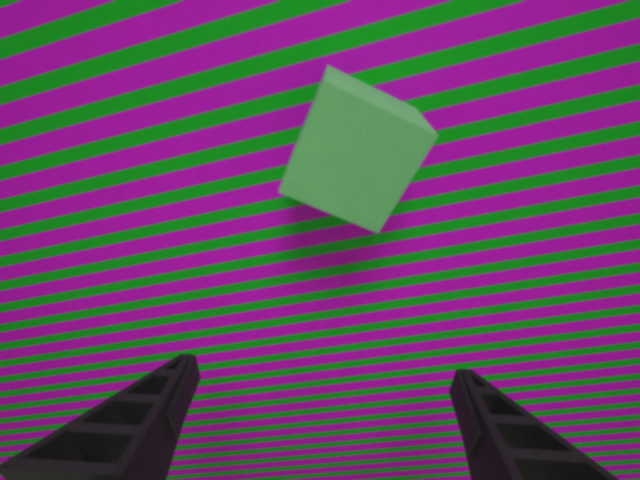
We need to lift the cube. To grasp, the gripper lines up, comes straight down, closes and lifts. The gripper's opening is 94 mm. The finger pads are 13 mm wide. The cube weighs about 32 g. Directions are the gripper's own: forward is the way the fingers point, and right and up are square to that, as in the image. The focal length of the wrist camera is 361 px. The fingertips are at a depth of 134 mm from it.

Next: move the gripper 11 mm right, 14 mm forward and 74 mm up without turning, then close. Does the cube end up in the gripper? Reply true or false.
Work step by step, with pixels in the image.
Open fingertips: (210, 163) and (531, 176)
Their height above the table: 28 mm
Way in: clear.
The fingers overlap it by 5 mm from their tips.
Width at the pads: 38 mm
Once gripped, the pads press on it about 10° from head-on.
Weight: about 32 g
Center of mass: (352, 147), 4 mm horizontally from the middle of where it's gripped
The pads can hold that.
Answer: true
